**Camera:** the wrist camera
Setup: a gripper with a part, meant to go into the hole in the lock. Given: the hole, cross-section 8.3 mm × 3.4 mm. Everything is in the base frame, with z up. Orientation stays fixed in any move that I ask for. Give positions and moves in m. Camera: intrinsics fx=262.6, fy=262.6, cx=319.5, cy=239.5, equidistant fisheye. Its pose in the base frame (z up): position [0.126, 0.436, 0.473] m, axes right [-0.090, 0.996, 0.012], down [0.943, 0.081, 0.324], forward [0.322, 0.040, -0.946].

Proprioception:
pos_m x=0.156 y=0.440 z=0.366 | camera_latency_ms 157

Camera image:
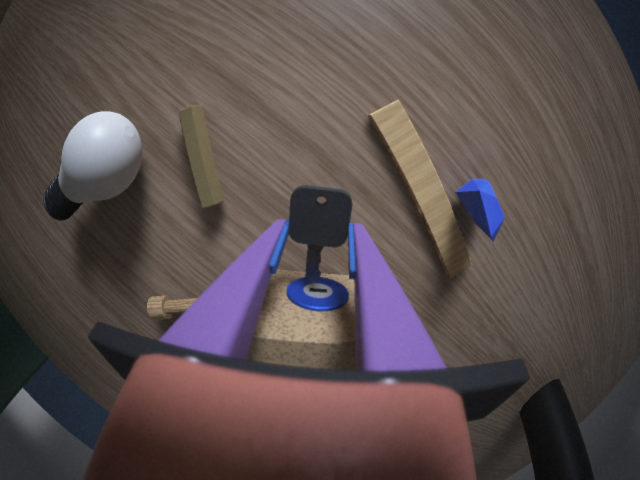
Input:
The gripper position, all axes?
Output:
x=0.156 y=0.440 z=0.366

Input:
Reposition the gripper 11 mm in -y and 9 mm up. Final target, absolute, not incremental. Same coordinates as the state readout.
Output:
x=0.156 y=0.429 z=0.375
